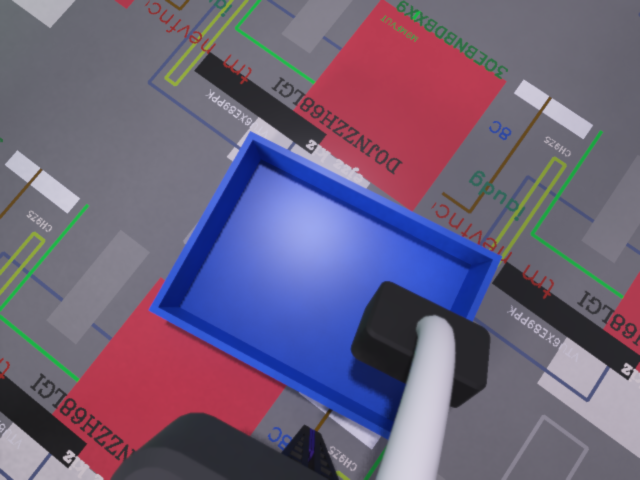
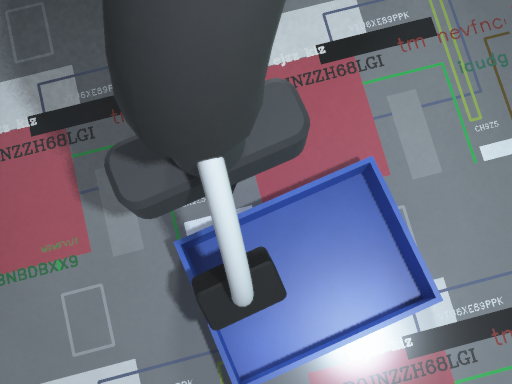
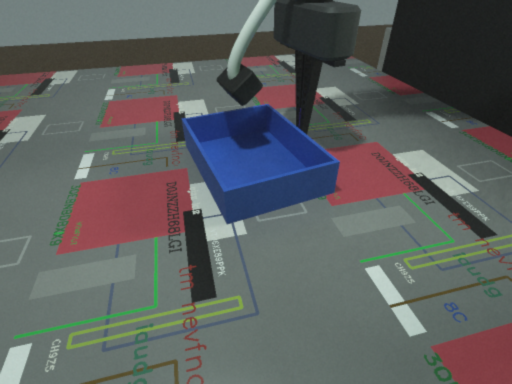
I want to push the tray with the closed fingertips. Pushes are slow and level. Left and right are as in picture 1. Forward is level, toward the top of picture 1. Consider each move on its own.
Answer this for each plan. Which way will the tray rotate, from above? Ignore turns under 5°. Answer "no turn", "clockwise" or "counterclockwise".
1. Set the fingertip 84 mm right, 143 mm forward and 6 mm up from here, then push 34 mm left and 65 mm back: clockwise
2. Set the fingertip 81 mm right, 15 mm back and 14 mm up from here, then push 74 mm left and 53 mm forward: clockwise
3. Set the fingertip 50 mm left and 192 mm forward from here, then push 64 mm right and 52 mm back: clockwise
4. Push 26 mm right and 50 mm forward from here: counterclockwise
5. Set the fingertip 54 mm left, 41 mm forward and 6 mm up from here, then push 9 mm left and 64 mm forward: clockwise
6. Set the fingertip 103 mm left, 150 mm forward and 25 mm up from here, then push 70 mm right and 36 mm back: no turn
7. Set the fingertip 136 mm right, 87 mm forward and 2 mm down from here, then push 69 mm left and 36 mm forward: counterclockwise
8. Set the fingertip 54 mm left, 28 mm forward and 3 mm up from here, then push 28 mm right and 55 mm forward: clockwise
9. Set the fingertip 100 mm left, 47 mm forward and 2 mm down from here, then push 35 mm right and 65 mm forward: clockwise
